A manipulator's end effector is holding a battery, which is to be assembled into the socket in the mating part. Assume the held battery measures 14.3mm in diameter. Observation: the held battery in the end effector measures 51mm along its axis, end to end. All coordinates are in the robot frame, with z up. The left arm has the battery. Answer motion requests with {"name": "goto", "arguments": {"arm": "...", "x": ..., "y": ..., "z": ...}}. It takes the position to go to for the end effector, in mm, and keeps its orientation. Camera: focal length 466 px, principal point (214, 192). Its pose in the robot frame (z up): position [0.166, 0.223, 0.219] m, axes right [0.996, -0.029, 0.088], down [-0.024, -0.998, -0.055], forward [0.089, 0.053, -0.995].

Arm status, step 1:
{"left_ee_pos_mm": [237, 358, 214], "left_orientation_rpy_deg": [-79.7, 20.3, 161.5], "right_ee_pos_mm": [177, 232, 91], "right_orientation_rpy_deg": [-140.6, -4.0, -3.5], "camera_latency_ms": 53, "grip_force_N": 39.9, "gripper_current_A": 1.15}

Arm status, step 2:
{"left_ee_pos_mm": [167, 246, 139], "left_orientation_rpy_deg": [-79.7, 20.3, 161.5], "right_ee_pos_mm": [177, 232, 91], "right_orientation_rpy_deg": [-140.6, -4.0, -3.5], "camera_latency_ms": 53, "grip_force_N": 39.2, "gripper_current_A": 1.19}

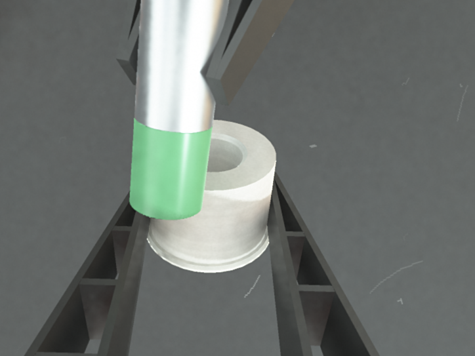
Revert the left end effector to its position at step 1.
{"name": "goto", "arguments": {"arm": "left", "x": 237, "y": 358, "z": 214}}
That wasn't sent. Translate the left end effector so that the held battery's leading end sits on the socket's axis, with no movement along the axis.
{"name": "goto", "arguments": {"arm": "left", "x": 178, "y": 260, "z": 123}}
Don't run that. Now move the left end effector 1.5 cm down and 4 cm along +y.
{"name": "goto", "arguments": {"arm": "left", "x": 167, "y": 286, "z": 124}}
